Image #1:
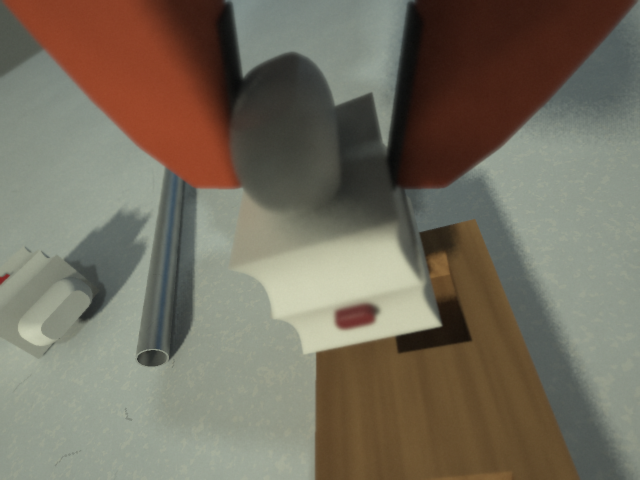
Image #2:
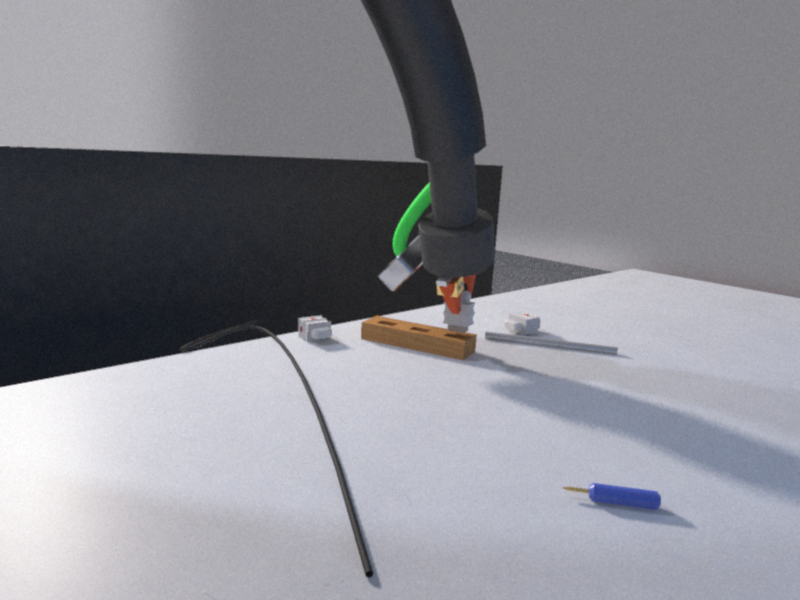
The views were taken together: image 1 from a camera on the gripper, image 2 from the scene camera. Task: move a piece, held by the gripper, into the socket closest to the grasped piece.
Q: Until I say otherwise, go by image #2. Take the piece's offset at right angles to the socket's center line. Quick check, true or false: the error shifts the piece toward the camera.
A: False
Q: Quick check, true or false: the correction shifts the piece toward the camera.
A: True
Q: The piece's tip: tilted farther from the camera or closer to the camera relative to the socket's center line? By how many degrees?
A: 3° closer
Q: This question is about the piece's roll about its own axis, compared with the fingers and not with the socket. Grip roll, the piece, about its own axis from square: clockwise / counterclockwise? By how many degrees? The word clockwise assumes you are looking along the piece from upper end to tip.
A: 0°
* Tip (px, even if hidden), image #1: [375, 294]
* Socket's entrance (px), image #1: [423, 297]
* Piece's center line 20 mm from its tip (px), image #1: [337, 222]
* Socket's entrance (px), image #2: [454, 336]
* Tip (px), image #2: [457, 330]
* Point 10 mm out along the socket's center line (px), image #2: [455, 326]
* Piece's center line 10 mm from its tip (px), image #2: [458, 321]
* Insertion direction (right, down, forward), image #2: [-0.05, 0.97, 0.23]
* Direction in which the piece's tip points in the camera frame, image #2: [-0.05, 0.98, 0.18]
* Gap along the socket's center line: 3.9 mm
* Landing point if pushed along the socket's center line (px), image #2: [457, 334]
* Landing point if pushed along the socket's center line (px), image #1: [380, 305]
